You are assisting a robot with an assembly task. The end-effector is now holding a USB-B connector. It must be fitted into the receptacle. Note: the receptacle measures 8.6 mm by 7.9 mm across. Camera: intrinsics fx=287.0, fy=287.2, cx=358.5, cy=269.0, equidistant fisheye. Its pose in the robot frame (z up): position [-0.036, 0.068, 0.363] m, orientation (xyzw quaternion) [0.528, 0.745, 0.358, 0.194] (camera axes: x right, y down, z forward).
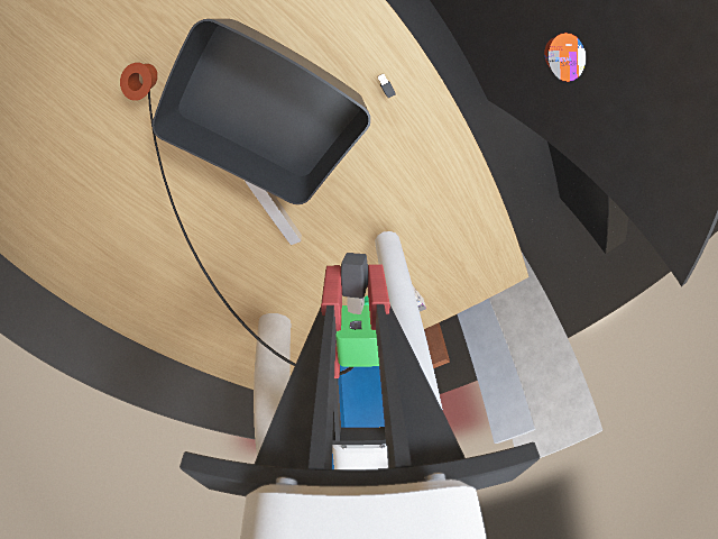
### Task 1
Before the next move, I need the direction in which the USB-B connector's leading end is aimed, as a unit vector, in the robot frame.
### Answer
[0.90, 0.35, 0.28]

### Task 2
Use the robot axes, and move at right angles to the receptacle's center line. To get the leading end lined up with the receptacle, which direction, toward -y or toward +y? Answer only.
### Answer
+y

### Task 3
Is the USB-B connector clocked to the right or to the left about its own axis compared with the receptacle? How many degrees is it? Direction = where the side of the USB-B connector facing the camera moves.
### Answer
Can't tell exactly from this view: probably between 16.0 deg left and 18.0 deg right. A closer look or another angle would help.

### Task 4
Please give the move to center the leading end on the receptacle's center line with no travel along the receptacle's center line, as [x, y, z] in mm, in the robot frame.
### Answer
[7.8, 5.1, -32.4]

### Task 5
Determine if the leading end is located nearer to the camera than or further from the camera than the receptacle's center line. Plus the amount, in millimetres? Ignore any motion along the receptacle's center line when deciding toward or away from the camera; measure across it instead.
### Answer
33.7 mm nearer

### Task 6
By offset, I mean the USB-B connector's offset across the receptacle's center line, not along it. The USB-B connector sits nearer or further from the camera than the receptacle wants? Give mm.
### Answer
Nearer, 33.7 mm.

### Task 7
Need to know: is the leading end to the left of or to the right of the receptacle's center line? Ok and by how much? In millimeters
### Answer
0.1 mm right

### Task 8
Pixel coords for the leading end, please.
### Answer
(355, 309)

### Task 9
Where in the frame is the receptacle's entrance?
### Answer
(355, 325)

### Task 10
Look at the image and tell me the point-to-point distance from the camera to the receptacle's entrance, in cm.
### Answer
20.6 cm

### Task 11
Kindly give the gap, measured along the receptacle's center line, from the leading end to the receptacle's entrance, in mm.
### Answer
43.3

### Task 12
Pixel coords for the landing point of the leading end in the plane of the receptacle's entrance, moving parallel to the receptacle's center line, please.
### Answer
(357, 361)

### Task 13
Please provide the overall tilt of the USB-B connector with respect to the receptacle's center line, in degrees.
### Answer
0.3
